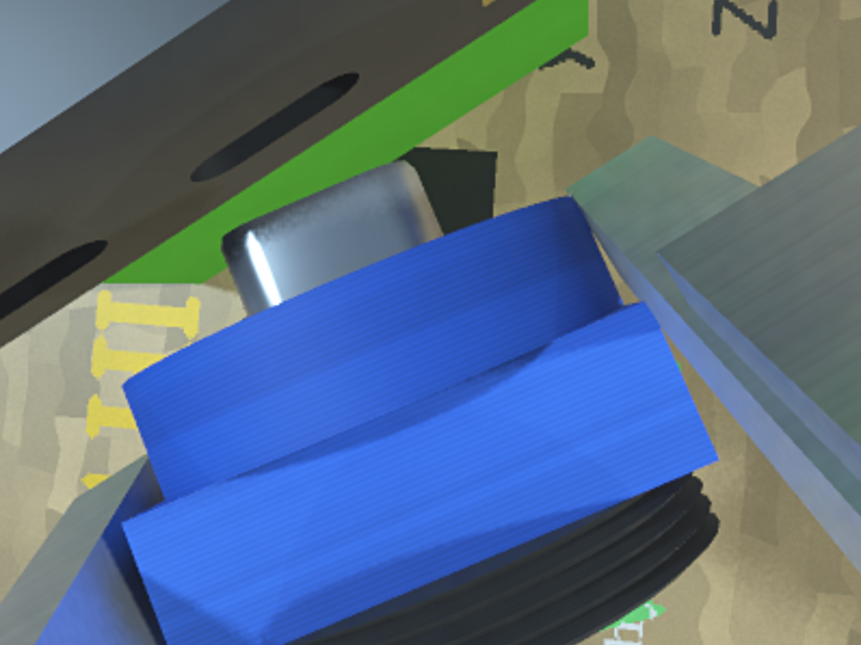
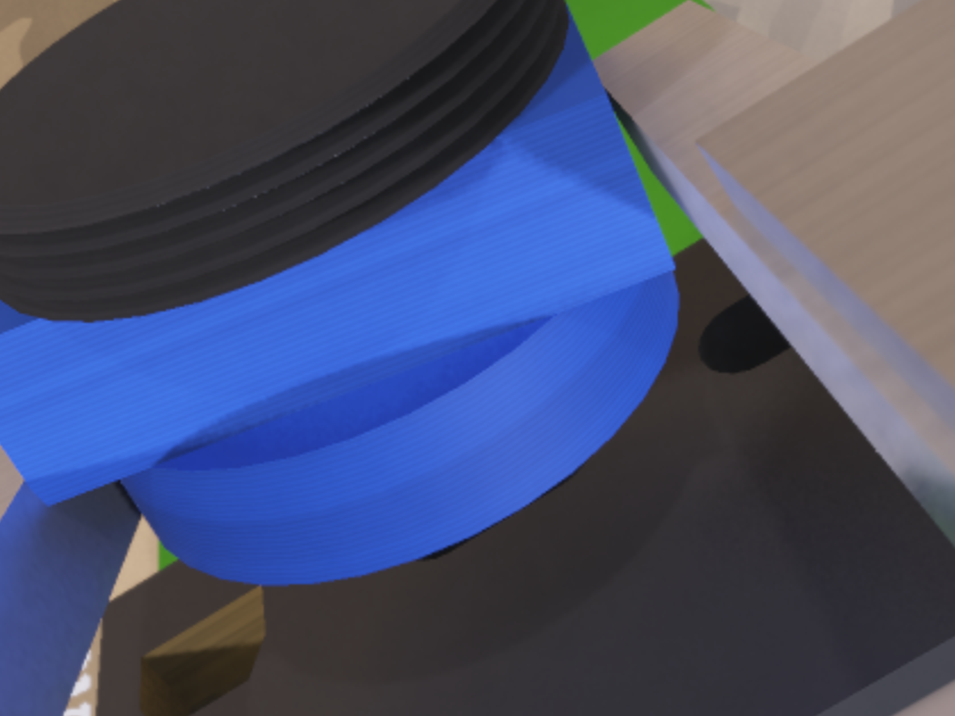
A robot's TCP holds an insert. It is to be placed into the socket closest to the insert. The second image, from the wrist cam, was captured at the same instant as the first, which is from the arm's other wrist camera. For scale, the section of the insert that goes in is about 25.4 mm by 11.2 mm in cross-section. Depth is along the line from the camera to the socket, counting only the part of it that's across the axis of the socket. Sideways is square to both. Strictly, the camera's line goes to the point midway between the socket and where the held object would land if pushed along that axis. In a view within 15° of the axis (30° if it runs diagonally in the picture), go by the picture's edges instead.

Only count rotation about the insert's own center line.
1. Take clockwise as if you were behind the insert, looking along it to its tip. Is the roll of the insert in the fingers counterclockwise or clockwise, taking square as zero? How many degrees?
Clockwise, 5.8 deg
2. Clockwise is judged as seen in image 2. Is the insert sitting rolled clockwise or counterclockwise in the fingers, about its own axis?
Clockwise
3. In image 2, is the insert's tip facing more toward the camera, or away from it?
Away
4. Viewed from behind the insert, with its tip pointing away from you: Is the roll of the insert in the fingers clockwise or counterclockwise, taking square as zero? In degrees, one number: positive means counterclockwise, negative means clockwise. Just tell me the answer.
-5.8
